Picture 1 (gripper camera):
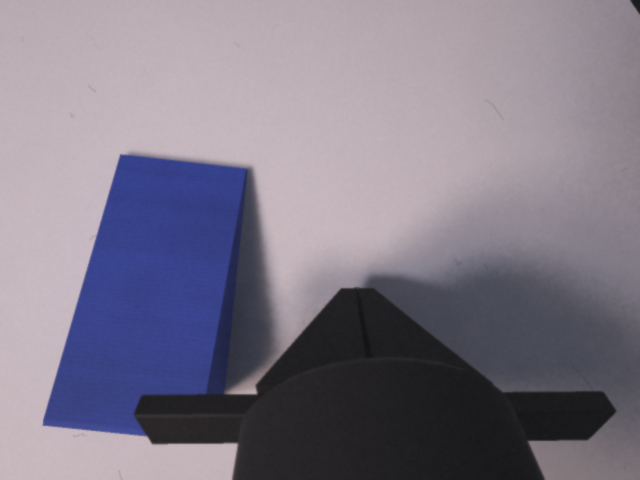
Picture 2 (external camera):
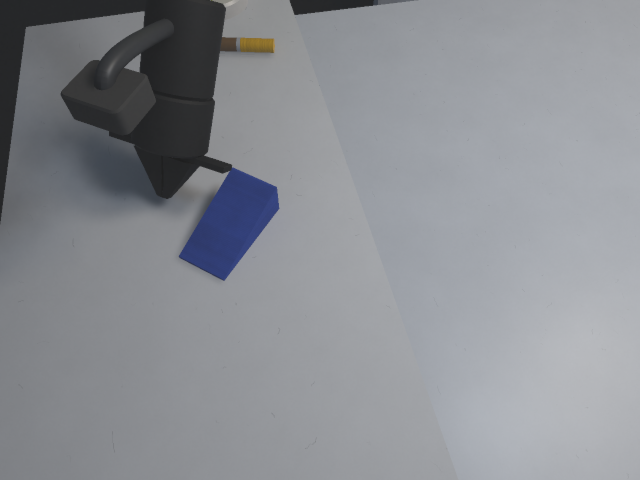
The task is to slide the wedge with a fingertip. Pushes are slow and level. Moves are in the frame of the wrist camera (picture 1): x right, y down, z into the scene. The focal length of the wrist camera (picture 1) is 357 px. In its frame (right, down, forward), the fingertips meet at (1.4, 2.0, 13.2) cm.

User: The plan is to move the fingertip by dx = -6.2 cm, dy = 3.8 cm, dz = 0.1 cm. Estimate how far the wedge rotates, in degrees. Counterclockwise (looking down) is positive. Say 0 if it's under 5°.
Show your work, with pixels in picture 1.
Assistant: The push goes from (356, 293) to (190, 395).
In picture 1, it goes mostly left.
The center of mass is at (159, 314).
The push's line passes below the center of mass.
Pushing left, below the center of mass, turns it clockwise.
Answer: -30
